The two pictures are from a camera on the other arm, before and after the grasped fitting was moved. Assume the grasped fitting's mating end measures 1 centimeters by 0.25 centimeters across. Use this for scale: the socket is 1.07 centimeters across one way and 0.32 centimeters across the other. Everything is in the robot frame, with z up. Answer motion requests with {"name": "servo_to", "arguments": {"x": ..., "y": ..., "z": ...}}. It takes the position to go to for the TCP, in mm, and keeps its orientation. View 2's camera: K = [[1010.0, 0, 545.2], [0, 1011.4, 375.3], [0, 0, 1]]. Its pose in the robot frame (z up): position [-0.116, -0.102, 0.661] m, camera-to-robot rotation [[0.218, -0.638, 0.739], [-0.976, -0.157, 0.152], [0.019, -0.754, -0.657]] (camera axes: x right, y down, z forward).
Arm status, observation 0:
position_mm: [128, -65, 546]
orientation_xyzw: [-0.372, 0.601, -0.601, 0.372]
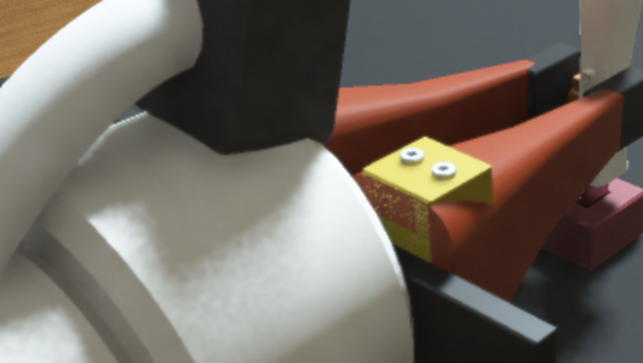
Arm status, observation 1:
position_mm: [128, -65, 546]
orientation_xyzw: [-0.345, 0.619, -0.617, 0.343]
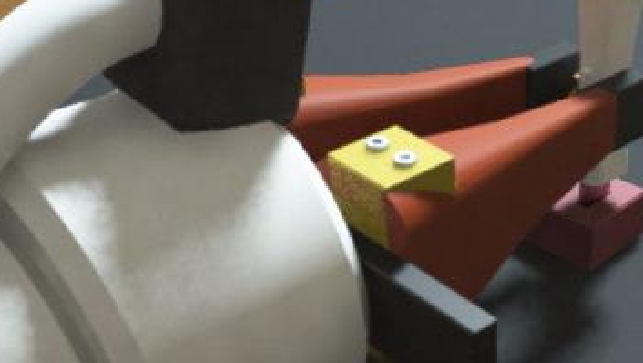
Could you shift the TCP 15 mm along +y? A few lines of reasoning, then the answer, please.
Now at [128, -65, 546]
Move by [0, 15, 0]
x: 128 + 0 = 128
y: -65 + 15 = -50
z: 546 + 0 = 546
=> {"name": "servo_to", "arguments": {"x": 128, "y": -50, "z": 546}}
